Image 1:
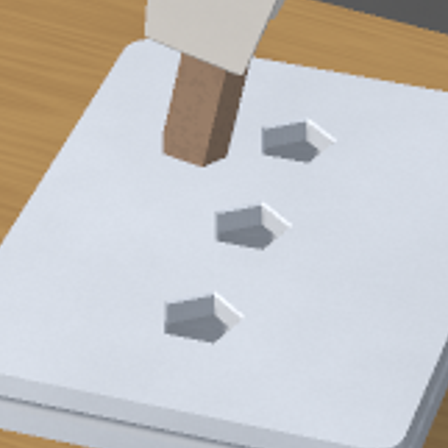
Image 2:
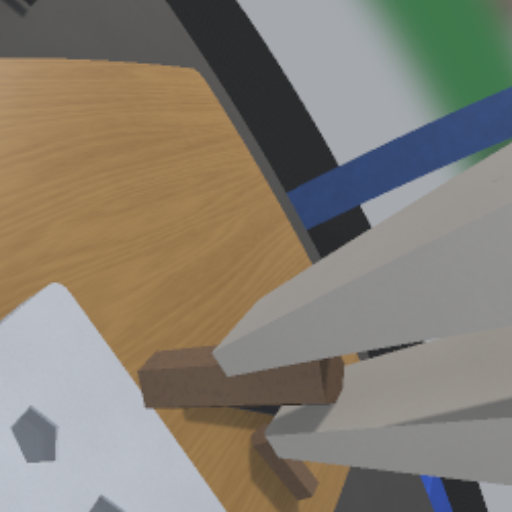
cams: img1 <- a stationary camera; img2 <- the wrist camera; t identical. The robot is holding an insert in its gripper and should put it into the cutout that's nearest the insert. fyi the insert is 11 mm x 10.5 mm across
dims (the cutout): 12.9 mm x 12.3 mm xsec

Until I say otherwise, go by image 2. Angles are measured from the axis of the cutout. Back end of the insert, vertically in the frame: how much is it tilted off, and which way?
16°, down

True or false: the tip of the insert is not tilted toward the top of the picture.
False

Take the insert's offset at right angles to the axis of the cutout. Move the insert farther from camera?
No

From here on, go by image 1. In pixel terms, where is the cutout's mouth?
[200, 317]

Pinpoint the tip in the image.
[191, 150]

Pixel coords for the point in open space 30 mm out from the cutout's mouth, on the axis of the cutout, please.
[198, 170]

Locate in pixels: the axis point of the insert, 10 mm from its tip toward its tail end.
[204, 94]

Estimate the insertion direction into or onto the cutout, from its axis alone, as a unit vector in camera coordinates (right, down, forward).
[-0.01, 0.78, 0.63]

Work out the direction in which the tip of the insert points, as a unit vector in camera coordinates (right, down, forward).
[-0.23, 0.86, 0.46]

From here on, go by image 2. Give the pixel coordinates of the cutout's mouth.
[37, 437]

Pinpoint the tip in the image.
[156, 382]

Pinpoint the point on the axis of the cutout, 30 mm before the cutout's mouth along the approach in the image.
[138, 391]

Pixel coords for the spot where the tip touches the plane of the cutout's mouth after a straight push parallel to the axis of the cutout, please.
[40, 434]

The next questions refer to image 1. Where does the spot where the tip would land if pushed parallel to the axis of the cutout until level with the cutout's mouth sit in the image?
[194, 315]

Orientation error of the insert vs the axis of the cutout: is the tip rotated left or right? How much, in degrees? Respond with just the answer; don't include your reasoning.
Left, 13°

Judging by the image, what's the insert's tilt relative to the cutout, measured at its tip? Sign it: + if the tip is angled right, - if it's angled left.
-13°
